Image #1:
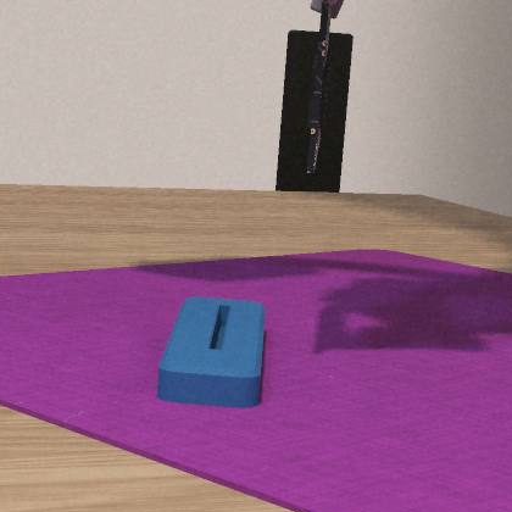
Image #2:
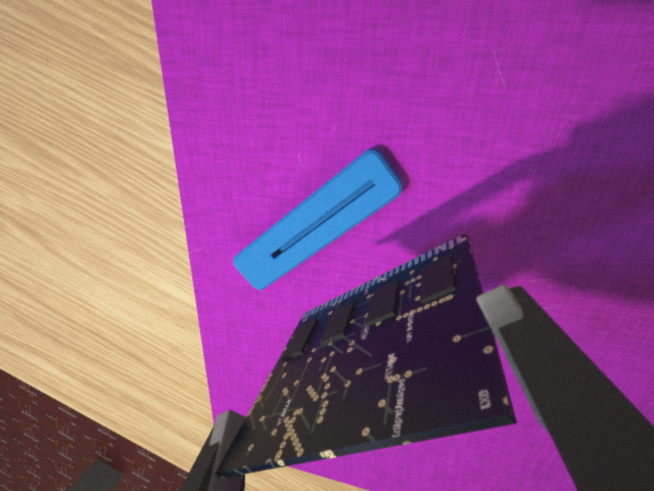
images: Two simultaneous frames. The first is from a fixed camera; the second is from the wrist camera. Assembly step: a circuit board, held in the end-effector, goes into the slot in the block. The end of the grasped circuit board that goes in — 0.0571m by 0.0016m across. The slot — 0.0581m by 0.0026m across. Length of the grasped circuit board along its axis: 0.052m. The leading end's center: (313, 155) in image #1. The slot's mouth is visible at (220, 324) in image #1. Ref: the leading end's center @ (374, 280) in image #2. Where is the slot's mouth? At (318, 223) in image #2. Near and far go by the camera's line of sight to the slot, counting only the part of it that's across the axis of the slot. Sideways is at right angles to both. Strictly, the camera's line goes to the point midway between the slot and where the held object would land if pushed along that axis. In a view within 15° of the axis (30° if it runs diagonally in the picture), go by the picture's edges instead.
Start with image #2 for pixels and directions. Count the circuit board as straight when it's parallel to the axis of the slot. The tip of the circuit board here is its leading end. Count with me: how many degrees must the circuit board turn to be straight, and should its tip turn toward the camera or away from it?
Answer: 3 degrees, away from the camera.

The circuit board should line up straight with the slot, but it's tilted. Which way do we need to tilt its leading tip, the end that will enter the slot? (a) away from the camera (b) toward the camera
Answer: a

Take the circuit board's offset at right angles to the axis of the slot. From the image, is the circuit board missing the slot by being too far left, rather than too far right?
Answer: No

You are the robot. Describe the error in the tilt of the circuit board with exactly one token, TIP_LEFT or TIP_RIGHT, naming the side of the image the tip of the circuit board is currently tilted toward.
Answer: TIP_RIGHT

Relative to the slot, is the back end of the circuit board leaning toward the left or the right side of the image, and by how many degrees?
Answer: Toward the left side, 2 degrees

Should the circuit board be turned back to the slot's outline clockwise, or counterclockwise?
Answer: counterclockwise

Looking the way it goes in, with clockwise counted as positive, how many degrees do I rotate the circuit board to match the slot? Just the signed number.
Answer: -2

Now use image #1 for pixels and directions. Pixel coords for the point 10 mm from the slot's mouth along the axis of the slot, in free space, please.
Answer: (223, 283)

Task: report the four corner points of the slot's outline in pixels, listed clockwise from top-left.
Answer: (220, 303), (230, 304), (221, 349), (209, 348)

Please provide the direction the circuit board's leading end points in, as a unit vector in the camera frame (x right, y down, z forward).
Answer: [-0.07, 0.96, 0.27]

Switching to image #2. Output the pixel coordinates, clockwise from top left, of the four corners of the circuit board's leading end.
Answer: (305, 312), (462, 234), (465, 239), (308, 315)

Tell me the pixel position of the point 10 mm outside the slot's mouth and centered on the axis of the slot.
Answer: (311, 231)

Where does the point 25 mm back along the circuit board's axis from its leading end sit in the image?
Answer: (358, 338)

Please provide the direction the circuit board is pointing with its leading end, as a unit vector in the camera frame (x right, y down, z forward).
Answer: [0.28, -0.43, 0.86]

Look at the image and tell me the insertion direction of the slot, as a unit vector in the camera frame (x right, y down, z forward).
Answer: [0.23, -0.40, 0.89]

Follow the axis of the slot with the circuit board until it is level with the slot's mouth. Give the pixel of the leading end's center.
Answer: (384, 232)

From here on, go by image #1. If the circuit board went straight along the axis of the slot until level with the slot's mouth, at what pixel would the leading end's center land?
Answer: (300, 315)

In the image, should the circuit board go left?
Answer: Yes

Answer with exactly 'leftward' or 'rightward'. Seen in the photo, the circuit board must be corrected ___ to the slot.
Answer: leftward
